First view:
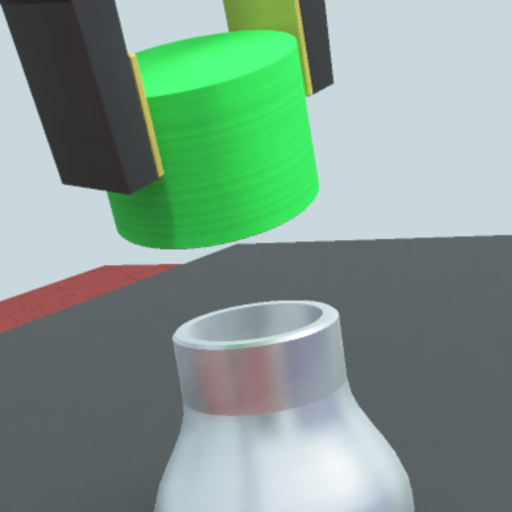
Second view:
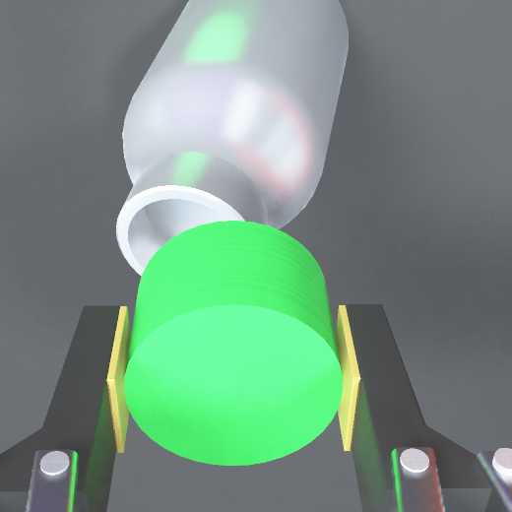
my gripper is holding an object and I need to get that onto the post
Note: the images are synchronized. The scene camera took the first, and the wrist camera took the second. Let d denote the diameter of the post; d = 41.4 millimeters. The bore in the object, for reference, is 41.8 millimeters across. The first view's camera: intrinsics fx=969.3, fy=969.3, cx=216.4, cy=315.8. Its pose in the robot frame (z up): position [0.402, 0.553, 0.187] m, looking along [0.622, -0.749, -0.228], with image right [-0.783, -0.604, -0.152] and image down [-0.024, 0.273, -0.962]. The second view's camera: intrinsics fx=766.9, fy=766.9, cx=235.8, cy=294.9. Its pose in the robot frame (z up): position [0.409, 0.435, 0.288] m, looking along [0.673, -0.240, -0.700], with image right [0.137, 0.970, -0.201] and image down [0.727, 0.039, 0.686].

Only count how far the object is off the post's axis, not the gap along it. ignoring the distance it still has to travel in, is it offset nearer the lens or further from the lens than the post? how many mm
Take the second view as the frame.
nearer the lens, 19.7 mm
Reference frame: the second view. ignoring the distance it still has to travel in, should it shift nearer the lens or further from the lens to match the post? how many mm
further from the lens, 19.7 mm
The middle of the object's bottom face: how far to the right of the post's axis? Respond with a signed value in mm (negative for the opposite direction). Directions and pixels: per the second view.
15.9
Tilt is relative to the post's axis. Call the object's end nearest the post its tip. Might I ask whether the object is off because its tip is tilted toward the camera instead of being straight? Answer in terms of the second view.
No
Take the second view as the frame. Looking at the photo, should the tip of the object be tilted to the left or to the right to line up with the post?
To the right.
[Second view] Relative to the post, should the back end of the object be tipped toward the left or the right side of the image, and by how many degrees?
Toward the left side, 9 degrees
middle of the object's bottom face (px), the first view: (216, 204)
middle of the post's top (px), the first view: (254, 321)
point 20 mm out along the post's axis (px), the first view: (242, 242)
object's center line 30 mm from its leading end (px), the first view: (187, 66)
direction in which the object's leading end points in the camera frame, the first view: [0.20, 0.87, 0.46]
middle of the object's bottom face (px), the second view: (232, 301)
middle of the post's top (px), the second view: (185, 247)
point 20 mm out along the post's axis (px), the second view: (166, 295)
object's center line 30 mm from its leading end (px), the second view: (233, 389)
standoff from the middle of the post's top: 33.0 mm
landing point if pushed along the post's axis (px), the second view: (257, 215)
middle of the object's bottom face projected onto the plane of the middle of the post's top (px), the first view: (239, 350)
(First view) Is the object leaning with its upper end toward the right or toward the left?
Its upper end is leaning toward the left.
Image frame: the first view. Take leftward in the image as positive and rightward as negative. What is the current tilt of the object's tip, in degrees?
-3°
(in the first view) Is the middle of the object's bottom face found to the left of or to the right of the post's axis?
left
